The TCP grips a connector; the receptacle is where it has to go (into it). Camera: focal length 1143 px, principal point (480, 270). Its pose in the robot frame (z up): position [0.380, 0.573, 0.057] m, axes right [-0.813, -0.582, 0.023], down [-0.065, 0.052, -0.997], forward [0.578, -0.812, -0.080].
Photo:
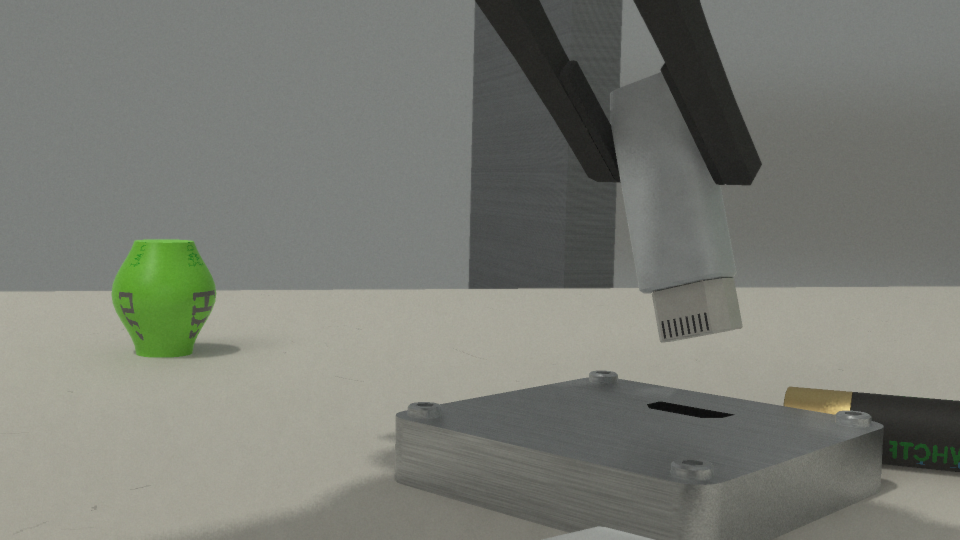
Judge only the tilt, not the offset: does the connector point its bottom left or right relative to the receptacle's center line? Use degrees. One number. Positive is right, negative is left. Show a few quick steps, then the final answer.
Bottom at (696, 336)
50 mm back along its center line: (653, 93)
If it were straight, that would be at (706, 81)
The difference has a component of 53.1 px left
At about 5.1 px/mm, that's 53.1 / 5.1 = 10.4 mm
Its back end leans asin(10.4 / 50) = 12° that way, so its bottom points right
Final answer: +12

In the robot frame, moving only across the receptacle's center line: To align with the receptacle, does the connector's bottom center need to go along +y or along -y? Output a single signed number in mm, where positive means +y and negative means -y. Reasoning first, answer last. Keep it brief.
Move right ≈ -1.6 mm, along [-0.91, -0.42, 0.00]
Move to the far side ≈ -2.5 mm, along [0.42, -0.91, 0.00]
y: -1.6 × -0.42 + -2.5 × -0.91 = 2.9 mm
Final answer: +2.9

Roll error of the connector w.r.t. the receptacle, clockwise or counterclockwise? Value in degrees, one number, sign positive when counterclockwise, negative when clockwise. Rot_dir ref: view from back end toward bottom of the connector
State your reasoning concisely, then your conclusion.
Across its bottom, its midline runs from (662, 342) to (733, 329)
Matched to the receptacle, that would run from (662, 342) to (733, 329)
So it's rolled about 0°
Final answer: 0

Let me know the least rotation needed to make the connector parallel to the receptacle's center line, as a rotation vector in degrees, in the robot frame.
[-4, -15, 0]

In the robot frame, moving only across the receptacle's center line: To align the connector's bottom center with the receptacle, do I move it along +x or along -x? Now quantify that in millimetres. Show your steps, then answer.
Move right ≈ -1.6 mm, along [-0.91, -0.42, 0.00]
Move to the far side ≈ -2.5 mm, along [0.42, -0.91, 0.00]
x: -1.6 × -0.91 + -2.5 × 0.42 = 0.4 mm
Final answer: 0.4 mm +x

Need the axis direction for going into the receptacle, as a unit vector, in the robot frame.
[0.00, 0.00, -1.00]

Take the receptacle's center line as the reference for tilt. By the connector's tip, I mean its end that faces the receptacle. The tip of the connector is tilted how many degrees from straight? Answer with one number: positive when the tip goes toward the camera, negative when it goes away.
+10°

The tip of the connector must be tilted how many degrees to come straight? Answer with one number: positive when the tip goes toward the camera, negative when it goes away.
-10°

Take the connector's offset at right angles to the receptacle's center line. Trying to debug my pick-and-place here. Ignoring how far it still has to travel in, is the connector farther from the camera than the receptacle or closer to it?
Farther

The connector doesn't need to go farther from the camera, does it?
No, it doesn't.

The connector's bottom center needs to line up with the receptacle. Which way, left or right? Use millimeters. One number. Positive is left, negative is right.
+1.6

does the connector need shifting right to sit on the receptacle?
no
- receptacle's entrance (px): (686, 410)
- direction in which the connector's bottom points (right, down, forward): [0.15, 0.98, -0.13]
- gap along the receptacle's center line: 14.5 mm
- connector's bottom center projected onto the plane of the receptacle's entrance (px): (694, 408)
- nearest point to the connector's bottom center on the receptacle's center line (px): (688, 337)
